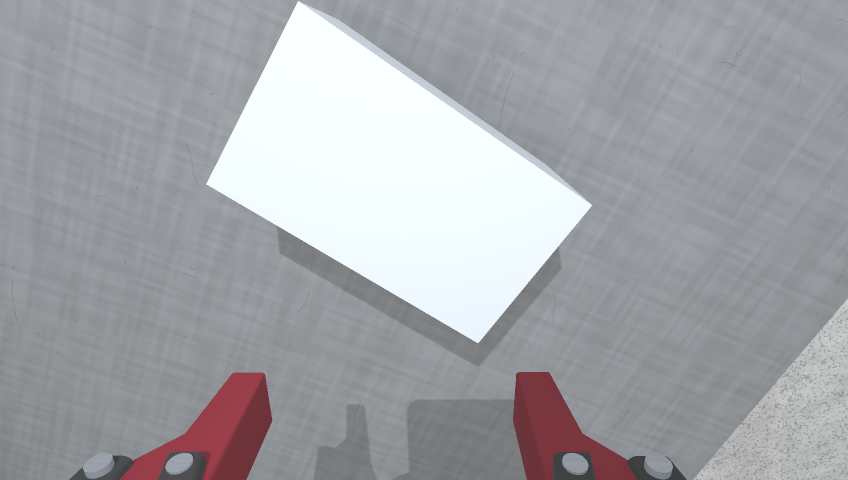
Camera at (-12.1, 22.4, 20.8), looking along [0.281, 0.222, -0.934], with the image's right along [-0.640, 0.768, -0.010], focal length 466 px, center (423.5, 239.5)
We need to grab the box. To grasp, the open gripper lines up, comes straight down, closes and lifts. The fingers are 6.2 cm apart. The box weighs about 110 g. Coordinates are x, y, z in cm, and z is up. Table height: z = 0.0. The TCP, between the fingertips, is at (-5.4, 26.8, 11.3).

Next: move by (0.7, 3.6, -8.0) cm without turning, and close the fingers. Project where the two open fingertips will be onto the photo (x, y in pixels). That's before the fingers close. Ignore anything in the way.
(388, 326) and (532, 326)

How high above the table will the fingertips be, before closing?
3.3 cm

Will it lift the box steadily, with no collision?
No

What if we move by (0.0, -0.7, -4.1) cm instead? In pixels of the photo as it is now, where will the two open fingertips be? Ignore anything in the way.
(290, 303) and (477, 302)

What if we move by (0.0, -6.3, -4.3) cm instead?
(140, 196) and (340, 194)
